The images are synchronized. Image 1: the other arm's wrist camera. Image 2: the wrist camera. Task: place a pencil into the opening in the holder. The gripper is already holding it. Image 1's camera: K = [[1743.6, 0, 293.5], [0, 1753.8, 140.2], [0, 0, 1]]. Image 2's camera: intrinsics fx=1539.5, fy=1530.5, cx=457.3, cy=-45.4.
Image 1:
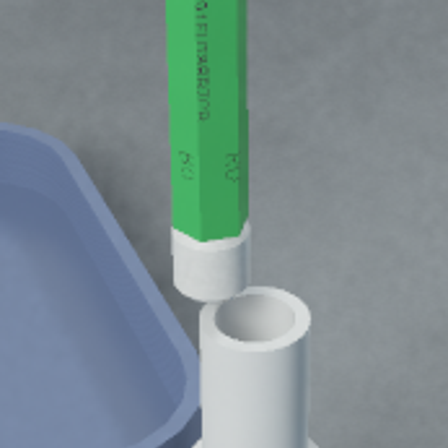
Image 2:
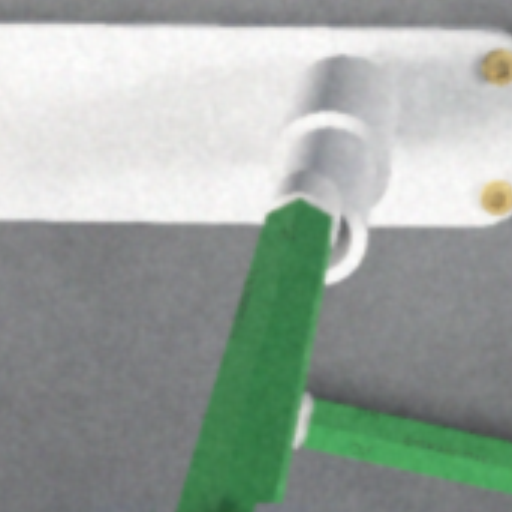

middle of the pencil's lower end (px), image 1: (212, 285)
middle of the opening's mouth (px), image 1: (254, 318)
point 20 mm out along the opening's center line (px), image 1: (254, 165)
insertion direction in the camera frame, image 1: [-0.01, 0.87, 0.50]
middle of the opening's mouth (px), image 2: (314, 238)
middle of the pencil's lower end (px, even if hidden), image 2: (306, 201)
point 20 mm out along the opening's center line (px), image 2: (296, 318)
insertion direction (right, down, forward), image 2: [0.01, -0.26, 0.97]
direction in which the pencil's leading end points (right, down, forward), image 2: [0.01, -0.26, 0.97]
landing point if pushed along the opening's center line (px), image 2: (308, 194)
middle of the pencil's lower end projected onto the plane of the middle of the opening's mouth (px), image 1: (212, 300)
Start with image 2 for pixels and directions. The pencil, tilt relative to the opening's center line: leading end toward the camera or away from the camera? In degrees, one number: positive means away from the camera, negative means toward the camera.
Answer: 0
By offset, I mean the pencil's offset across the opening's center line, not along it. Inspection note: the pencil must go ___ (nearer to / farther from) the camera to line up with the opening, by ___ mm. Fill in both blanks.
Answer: Farther from, 5.6 mm
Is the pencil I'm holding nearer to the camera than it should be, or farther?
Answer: It's nearer than it should be.
